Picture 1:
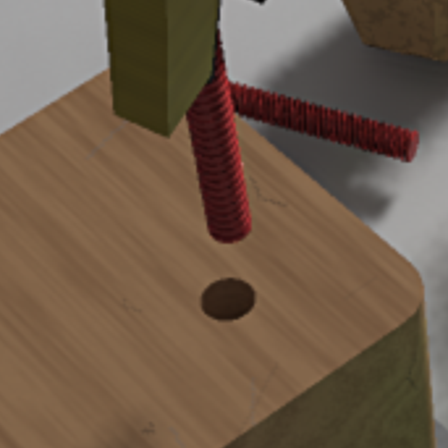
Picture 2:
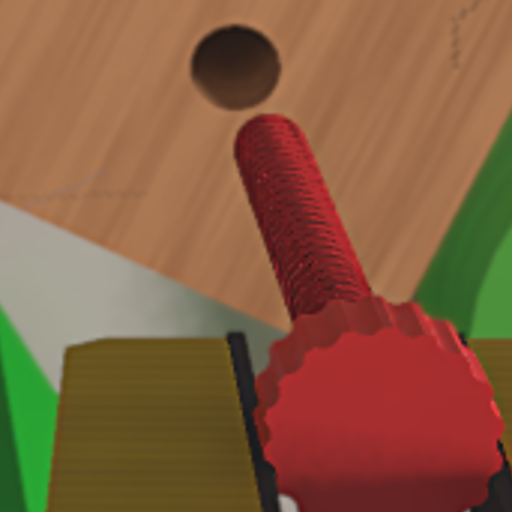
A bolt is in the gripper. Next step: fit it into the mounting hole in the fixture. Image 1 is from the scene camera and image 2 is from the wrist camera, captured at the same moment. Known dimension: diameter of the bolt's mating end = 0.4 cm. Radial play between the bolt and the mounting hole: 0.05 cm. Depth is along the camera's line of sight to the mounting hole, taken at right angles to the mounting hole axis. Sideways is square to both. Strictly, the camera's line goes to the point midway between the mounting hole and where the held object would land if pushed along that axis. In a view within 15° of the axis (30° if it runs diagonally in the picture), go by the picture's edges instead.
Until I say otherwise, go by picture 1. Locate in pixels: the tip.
(230, 228)

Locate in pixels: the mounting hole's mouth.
(227, 299)

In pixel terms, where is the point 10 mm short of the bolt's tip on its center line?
(215, 145)

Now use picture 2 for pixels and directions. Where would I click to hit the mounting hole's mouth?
(235, 67)

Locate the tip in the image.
(269, 146)

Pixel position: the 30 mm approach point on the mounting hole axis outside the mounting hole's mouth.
(320, 288)

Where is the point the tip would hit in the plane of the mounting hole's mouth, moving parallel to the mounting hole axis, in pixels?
(246, 88)

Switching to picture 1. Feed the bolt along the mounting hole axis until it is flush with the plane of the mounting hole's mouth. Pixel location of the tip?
(242, 298)

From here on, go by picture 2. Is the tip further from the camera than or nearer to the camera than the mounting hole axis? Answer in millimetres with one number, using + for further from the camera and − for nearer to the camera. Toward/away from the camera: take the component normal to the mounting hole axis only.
1.3

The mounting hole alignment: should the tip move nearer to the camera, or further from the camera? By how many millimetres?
1.3 mm nearer
